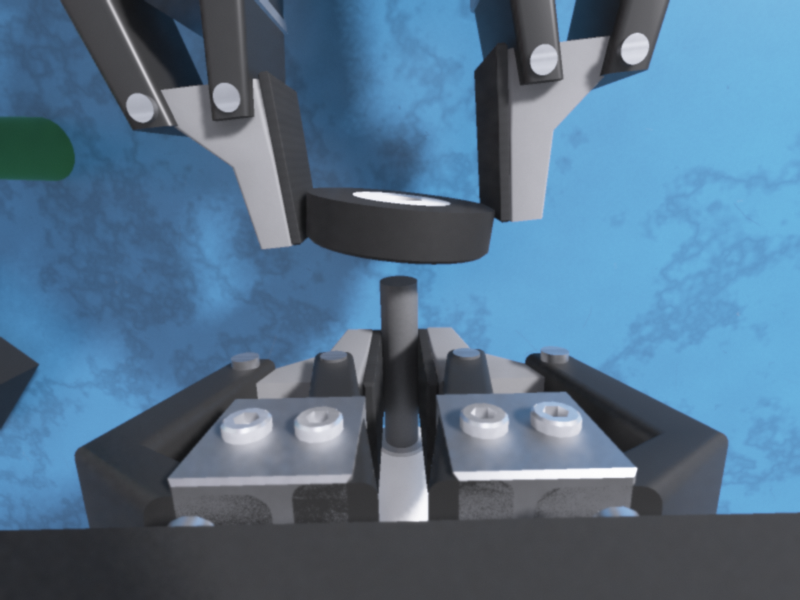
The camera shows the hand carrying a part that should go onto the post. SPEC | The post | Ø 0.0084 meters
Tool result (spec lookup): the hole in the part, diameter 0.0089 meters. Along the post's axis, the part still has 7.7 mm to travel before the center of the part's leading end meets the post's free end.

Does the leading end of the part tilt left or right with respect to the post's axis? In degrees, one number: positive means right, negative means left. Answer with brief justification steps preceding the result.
Leading end at [397, 241]
10 mm back along its center line: [402, 196]
If it were straight, that would be at [396, 196]
The difference has a component of 5.3 px right
At about 4.62 px/mm, that's 5.3 / 4.62 = 1.1 mm
Its back end leans asin(1.1 / 10) = 6° that way, so its leading end points left
So: -6

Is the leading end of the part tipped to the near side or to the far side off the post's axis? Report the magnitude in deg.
0 degrees

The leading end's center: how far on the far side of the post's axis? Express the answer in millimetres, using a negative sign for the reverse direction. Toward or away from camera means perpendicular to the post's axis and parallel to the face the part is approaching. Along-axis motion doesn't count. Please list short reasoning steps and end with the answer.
Leading end at [397, 241], post at [398, 280]
Gap along the axis ≈ 7.7 mm
Pushed straight on, it lands at [398, 275]
Its miss has a component of 5.7 px to the far side
Scale that way ≈ 1.22 px/mm
Offset = 5.7 / 1.22 = 4.7 mm
So: 4.7
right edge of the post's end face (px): [417, 280]
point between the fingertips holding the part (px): [399, 226]
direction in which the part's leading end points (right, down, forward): [-0.10, 0.94, 0.33]
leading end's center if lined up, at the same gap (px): [397, 246]
